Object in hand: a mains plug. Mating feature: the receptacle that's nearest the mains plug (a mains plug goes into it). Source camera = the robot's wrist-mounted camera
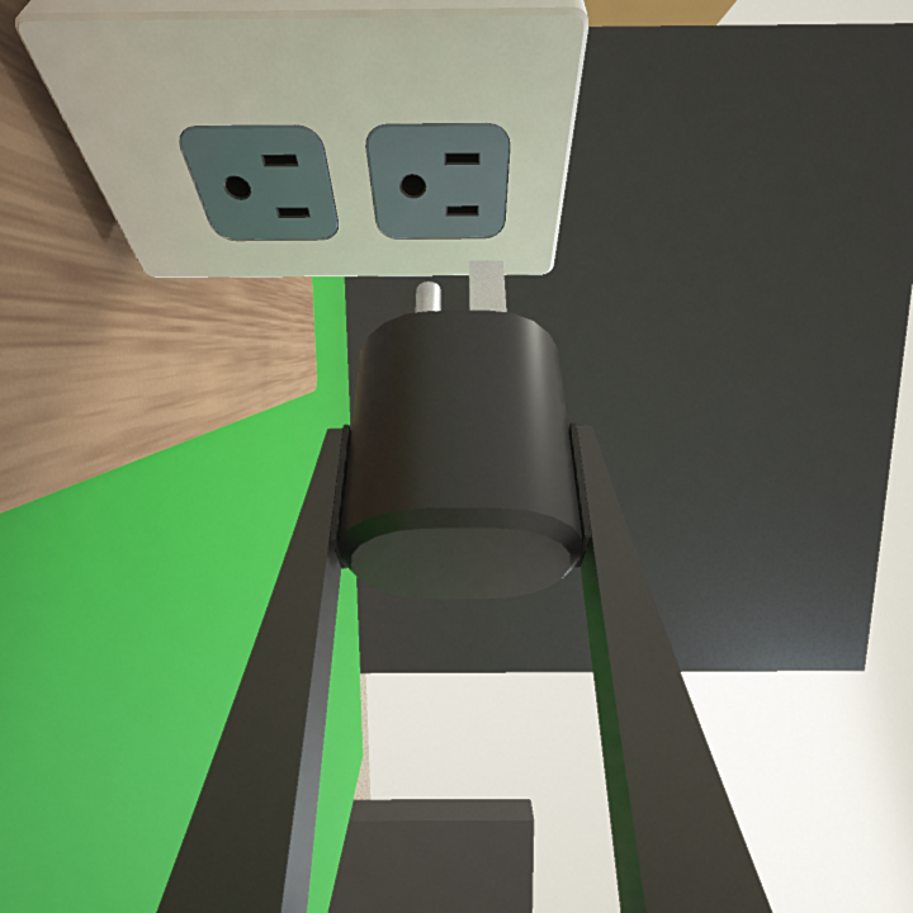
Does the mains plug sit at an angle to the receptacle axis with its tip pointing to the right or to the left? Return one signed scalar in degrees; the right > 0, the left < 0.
-0.1

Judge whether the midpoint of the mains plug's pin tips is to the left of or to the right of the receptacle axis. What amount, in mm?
right, 4 mm

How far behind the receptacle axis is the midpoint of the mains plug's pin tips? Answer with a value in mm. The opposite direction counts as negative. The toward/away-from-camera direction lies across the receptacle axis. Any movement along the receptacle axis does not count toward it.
+1

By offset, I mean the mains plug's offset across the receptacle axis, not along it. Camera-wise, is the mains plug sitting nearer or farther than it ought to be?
farther
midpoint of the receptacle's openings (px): [439, 186]
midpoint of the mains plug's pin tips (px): [458, 289]
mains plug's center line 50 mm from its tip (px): [460, 514]
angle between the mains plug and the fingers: 0.0°
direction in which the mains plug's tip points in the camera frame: [0.00, -0.83, 0.56]
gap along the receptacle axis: 32 mm
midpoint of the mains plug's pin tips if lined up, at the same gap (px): [437, 284]
